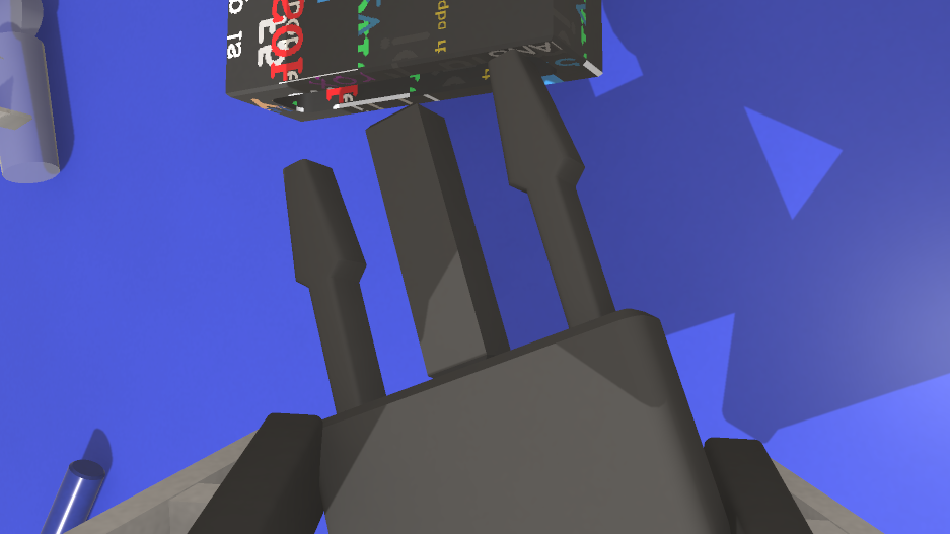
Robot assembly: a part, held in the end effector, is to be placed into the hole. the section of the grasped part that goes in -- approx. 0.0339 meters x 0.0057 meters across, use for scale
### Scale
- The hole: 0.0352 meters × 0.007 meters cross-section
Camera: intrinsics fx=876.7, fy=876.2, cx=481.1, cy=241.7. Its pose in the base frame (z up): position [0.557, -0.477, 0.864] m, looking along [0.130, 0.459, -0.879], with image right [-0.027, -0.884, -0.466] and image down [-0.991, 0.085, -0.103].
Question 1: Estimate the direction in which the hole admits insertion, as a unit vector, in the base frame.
[1.00, -0.03, 0.00]
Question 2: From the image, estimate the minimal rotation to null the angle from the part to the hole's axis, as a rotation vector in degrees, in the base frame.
[0, -2, -18]
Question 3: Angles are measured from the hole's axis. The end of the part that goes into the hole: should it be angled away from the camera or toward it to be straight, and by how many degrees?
Toward the camera, 12.0°
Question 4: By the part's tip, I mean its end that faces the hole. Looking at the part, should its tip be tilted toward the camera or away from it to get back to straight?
toward
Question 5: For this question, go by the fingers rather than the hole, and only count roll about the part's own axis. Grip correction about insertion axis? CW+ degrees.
+27.0°
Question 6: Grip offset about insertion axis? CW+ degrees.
-27.0°
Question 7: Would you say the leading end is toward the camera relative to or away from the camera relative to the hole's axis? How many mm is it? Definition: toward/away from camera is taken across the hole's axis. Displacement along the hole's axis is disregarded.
4.7 mm toward
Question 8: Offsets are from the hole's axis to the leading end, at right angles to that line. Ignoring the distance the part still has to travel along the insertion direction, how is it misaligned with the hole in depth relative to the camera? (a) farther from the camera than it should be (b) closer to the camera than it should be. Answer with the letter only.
b
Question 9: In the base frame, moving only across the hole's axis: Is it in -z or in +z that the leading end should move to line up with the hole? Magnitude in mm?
4.1 mm -z
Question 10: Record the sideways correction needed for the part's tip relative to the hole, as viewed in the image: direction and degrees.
Right, 14.2°
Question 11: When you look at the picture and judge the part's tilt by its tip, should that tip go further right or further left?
The tip should go further right.
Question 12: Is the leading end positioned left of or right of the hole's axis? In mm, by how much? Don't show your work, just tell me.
0.3 mm left
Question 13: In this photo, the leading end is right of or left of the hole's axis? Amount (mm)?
0.3 mm left
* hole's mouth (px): (407, 87)
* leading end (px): (404, 119)
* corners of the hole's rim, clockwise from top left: (267, 100), (535, 54), (562, 73), (304, 113)
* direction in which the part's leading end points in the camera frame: [-0.26, -0.92, 0.29]
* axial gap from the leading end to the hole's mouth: 5.0 mm
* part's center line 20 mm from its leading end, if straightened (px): (402, 305)
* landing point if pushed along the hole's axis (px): (404, 74)
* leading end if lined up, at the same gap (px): (406, 130)
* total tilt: 18.5 degrees
